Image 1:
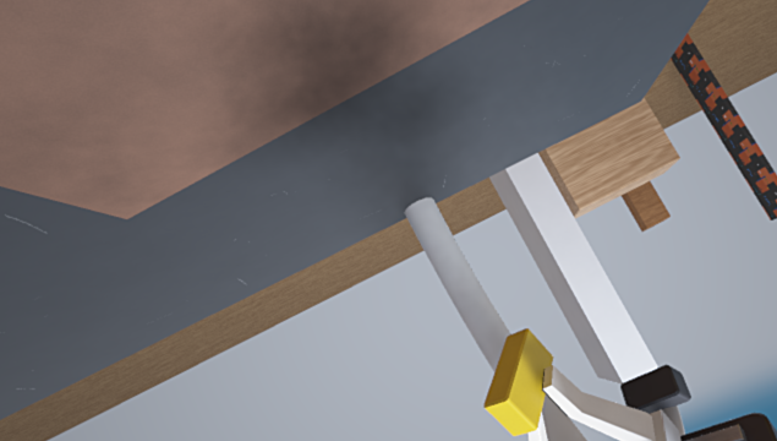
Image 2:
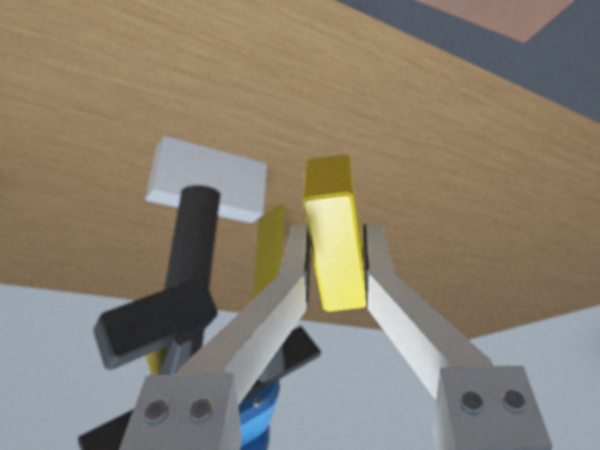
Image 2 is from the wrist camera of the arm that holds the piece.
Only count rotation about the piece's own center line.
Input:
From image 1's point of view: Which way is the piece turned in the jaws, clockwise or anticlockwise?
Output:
Clockwise

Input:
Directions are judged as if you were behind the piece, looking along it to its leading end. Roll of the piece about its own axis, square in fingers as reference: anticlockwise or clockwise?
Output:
Anticlockwise

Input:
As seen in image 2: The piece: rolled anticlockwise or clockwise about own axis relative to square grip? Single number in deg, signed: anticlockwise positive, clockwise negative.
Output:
8

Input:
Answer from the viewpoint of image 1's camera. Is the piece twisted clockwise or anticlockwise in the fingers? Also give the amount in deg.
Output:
Clockwise, 8°
